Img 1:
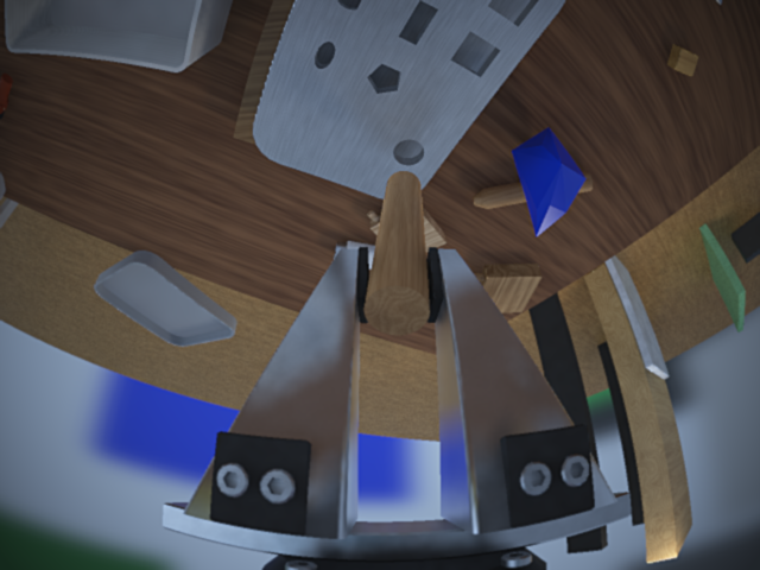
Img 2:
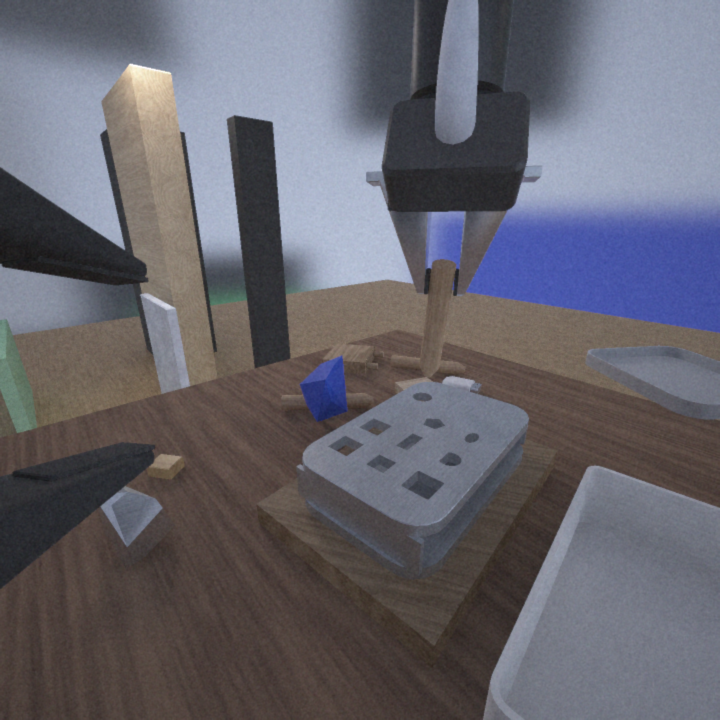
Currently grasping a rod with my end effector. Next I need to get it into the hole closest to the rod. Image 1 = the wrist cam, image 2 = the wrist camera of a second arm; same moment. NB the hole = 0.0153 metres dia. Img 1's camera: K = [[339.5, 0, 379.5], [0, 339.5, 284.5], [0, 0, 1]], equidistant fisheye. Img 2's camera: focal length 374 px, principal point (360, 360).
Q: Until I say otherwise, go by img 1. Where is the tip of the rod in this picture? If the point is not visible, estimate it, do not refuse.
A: (404, 180)
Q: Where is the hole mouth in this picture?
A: (408, 152)
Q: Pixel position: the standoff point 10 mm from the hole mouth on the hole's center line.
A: (410, 163)
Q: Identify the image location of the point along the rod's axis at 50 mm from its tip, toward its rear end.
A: (401, 229)
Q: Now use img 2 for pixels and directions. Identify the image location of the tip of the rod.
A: (428, 374)
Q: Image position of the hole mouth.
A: (422, 396)
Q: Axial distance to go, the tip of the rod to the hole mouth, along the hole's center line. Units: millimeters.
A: 17.3 mm
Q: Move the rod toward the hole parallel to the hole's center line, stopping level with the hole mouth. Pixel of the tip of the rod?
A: (426, 394)
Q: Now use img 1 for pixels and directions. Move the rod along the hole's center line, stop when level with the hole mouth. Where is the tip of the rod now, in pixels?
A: (402, 160)
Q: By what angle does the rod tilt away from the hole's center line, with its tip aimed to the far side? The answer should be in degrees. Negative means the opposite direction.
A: 17.8
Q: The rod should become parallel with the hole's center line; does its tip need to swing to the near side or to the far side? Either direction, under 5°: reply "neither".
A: near side
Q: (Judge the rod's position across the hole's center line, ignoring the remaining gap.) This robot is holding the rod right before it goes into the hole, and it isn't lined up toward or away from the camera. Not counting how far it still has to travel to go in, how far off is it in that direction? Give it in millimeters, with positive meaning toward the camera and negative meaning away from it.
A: -4.0 mm
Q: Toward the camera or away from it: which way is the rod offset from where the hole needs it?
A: Away
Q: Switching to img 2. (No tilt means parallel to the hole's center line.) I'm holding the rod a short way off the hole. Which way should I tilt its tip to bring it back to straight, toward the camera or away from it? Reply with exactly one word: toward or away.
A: toward
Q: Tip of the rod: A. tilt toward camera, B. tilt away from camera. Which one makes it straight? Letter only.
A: A
